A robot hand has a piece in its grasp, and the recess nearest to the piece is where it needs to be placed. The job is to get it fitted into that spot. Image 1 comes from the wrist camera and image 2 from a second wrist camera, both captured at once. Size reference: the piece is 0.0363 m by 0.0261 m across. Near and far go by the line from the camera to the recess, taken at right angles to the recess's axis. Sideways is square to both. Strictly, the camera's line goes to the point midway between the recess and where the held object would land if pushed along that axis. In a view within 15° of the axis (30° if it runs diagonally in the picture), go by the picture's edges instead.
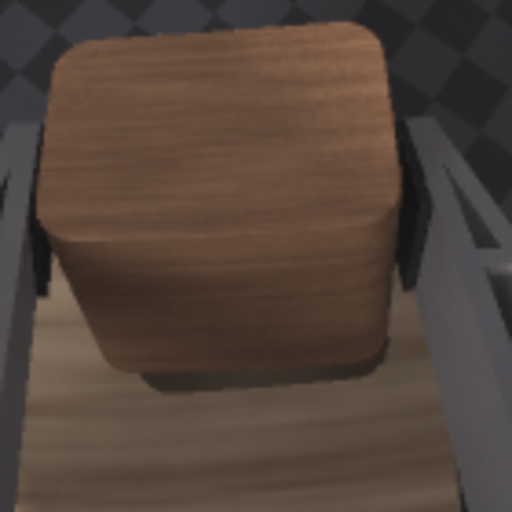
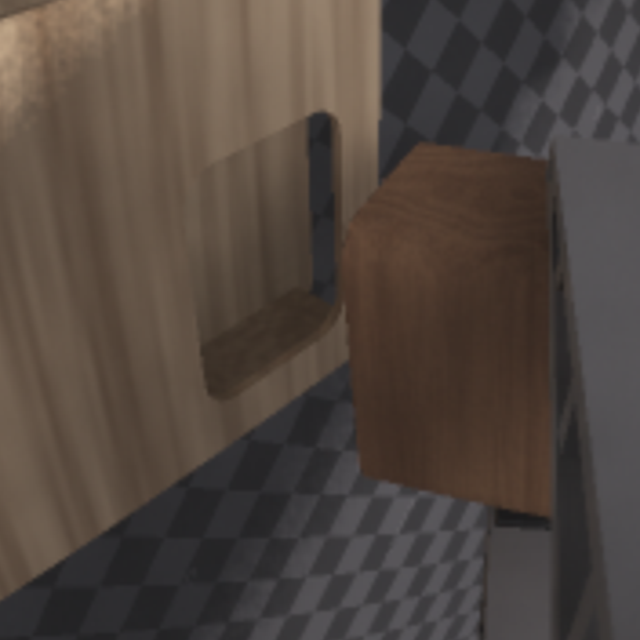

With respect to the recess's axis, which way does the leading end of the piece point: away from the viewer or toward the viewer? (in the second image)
Toward

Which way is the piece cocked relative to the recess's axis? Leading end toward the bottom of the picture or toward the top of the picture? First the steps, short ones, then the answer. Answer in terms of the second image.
Leading end at (394, 311)
10 mm back along its center line: (474, 326)
If it were straight, that would be at (461, 347)
The difference has a component of 24.8 px toward the top of the picture
At about 8.64 px/mm, that's 24.8 / 8.64 = 2.9 mm
Its back end leans asin(2.9 / 10) = 17° that way, so its leading end points toward the bottom of the picture
So: Down

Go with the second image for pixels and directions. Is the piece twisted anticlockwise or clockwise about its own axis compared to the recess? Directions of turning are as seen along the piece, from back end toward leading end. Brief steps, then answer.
Across its leading end, its midline runs from (387, 175) to (401, 427)
Matched to the recess, that would run from (384, 179) to (403, 422)
So it's rolled about 3° clockwise
So: Clockwise

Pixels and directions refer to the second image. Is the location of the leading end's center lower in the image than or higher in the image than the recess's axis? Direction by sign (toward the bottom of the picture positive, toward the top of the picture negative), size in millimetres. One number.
-2.0

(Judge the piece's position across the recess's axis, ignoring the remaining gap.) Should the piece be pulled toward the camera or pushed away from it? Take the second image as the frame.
pushed

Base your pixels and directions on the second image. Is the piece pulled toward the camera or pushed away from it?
pulled

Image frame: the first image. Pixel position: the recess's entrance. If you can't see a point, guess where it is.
(258, 298)

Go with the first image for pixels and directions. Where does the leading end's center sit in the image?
(242, 278)

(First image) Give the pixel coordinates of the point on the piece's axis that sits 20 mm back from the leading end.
(228, 199)

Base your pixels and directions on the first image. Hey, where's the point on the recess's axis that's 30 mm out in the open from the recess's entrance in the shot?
(268, 264)

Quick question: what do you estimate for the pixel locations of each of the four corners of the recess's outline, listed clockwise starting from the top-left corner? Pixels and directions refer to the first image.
(129, 218), (373, 200), (392, 374), (136, 394)

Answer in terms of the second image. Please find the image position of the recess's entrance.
(272, 260)

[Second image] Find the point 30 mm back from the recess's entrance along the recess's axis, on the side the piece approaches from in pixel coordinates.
(454, 362)

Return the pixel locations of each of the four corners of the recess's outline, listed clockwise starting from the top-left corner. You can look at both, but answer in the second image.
(179, 179), (340, 99), (345, 321), (209, 414)

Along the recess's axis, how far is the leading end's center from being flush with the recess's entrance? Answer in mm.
21.0 mm

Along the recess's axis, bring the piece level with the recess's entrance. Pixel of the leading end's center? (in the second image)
(270, 242)

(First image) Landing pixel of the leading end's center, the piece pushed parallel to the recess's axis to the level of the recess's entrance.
(238, 300)

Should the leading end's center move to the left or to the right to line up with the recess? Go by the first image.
Right

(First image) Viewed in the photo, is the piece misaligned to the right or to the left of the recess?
Left

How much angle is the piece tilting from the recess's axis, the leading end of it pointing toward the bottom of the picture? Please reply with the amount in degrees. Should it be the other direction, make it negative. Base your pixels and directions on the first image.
18

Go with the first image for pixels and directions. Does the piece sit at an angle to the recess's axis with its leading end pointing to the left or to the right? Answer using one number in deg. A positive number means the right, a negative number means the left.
5

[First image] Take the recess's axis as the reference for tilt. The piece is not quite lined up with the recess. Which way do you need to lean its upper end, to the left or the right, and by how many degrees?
To the right, 5°
